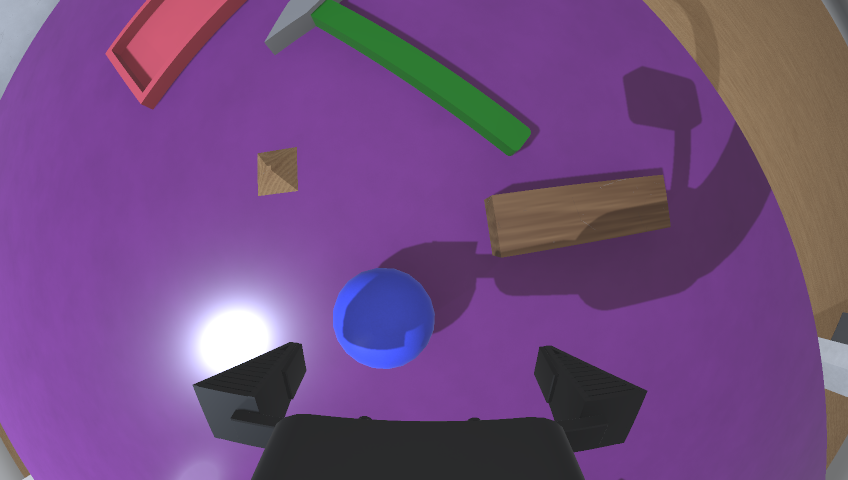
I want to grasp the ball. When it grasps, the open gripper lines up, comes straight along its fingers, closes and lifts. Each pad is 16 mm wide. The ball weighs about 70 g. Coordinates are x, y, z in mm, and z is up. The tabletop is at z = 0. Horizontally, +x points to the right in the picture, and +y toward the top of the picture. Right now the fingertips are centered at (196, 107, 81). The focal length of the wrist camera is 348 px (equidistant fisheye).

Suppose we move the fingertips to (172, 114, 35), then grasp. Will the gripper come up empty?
No

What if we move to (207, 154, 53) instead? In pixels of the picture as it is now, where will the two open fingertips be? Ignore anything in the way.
(337, 255) and (543, 257)

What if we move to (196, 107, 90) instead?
(298, 363) and (542, 366)

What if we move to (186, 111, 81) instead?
(284, 347) and (517, 353)

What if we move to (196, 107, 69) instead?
(312, 349) and (529, 352)

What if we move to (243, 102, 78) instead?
(404, 369) and (616, 358)

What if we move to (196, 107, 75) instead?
(308, 353) and (532, 356)

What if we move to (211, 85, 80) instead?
(338, 399) and (559, 396)

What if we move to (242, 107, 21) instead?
(406, 327) and (573, 324)
